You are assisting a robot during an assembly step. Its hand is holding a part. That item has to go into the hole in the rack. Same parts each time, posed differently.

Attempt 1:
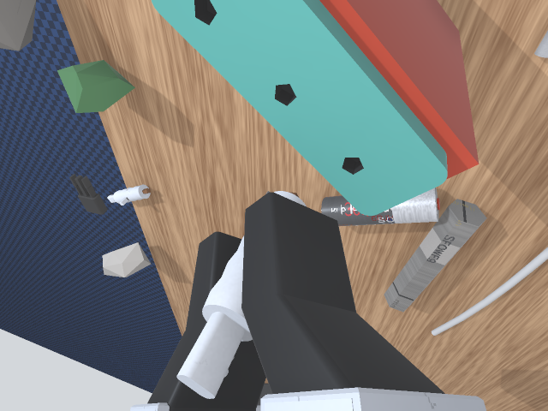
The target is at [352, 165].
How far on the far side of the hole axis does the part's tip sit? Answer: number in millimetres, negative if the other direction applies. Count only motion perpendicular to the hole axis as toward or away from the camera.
+17.4
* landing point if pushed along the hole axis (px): [293, 197]
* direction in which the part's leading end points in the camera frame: [0.36, -0.62, 0.70]
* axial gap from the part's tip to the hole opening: 0.3 mm

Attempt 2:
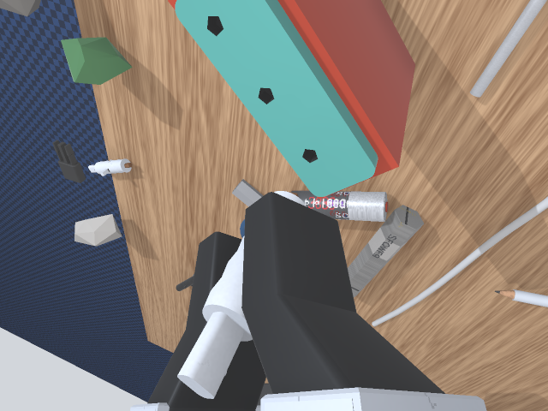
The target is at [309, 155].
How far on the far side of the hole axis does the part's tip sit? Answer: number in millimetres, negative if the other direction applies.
+0.9
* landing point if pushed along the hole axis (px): [312, 159]
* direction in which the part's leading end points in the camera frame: [0.36, -0.62, 0.70]
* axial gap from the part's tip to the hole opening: 21.6 mm

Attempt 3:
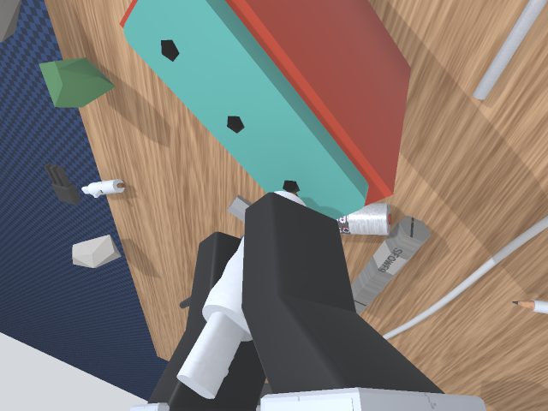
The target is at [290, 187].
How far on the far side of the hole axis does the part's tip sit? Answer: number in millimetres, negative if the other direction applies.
+1.0
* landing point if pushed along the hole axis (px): [295, 192]
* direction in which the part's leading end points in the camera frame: [0.36, -0.62, 0.70]
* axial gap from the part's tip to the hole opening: 2.7 mm

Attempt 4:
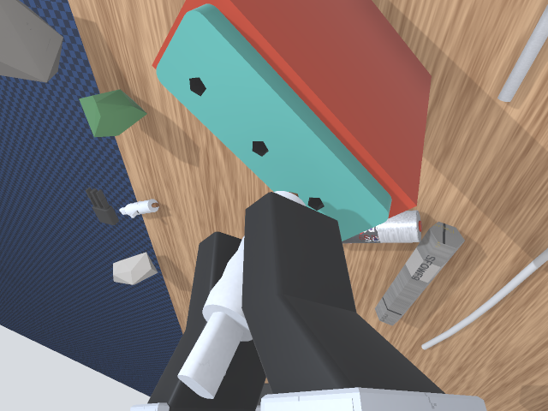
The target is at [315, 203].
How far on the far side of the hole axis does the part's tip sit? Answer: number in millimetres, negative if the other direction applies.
-3.5
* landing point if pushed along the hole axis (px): [298, 186]
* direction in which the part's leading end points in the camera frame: [0.36, -0.62, 0.70]
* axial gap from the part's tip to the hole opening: 5.7 mm
